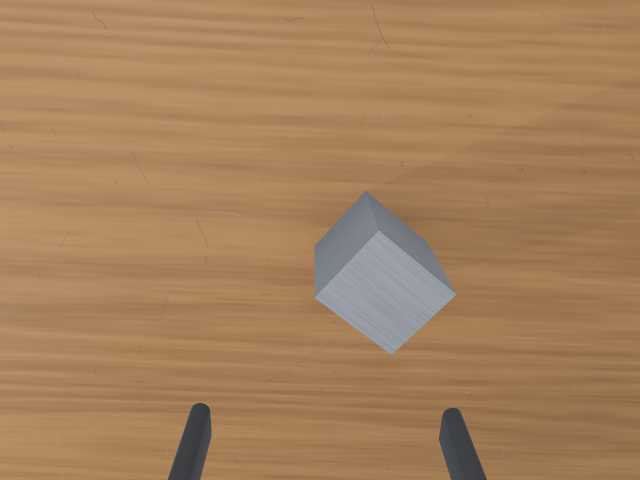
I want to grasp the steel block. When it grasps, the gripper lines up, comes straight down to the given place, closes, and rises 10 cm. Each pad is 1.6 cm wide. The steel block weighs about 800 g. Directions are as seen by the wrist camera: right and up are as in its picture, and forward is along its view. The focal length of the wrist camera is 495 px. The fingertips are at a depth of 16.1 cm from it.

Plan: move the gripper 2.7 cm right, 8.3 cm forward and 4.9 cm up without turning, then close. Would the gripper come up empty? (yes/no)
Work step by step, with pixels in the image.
Open fingertips: (303, 257) and (453, 261)
Their height above the table: 2.1 cm
Way in: clear.
The fingers overlap it by 3.6 cm from their tips.
Width at the pads: 6.0 cm
Once gripped, the pads press on it head-on.
Weight: about 800 g
Center of mass: (377, 267), 0.1 cm horizontally from the middle of where it's gripped
The pads can hold that.
Answer: no
